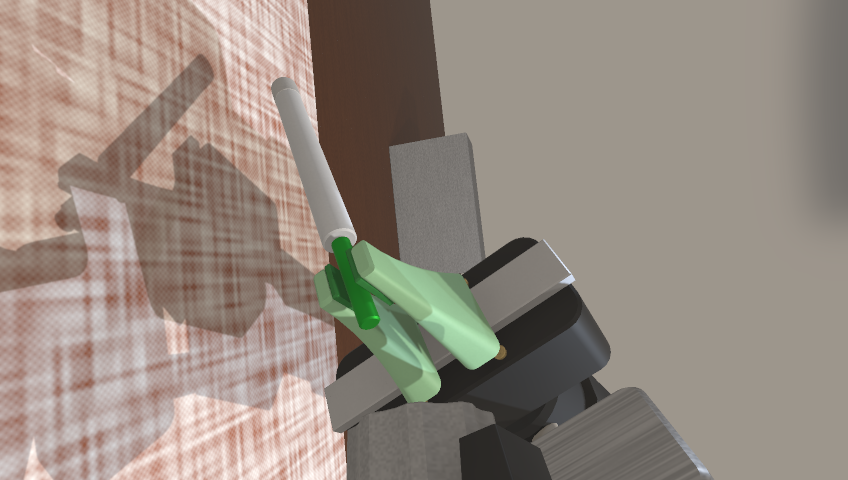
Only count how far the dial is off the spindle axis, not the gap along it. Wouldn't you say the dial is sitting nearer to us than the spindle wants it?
No

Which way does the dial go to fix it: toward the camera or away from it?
Toward the camera, 3.6 mm.

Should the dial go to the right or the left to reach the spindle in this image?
The left

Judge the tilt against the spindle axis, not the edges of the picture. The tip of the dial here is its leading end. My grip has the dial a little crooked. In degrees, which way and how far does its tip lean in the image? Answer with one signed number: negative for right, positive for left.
-17°

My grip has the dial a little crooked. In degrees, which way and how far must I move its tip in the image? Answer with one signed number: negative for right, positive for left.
17°
